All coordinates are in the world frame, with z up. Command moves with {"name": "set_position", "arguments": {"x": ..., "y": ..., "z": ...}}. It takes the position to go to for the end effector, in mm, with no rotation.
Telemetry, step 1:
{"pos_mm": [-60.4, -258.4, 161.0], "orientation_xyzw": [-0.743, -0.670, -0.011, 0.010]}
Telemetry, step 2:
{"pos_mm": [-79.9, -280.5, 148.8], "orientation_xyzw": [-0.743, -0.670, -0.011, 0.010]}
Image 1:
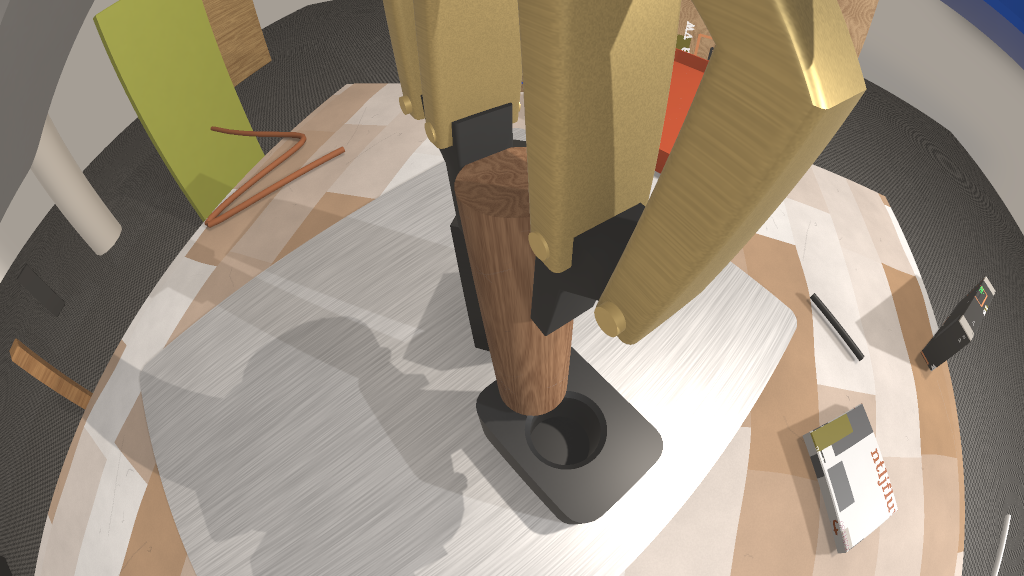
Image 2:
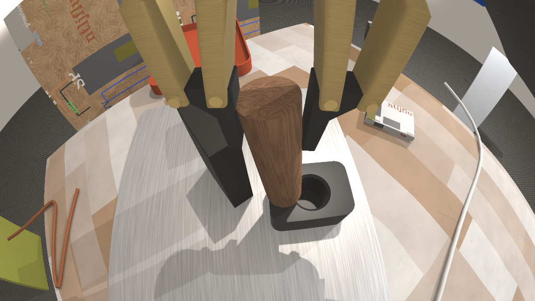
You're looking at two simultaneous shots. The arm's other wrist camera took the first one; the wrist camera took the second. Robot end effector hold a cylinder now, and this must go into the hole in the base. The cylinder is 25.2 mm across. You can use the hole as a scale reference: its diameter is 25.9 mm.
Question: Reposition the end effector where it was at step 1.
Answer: {"name": "set_position", "arguments": {"x": -60.4, "y": -258.4, "z": 161.0}}
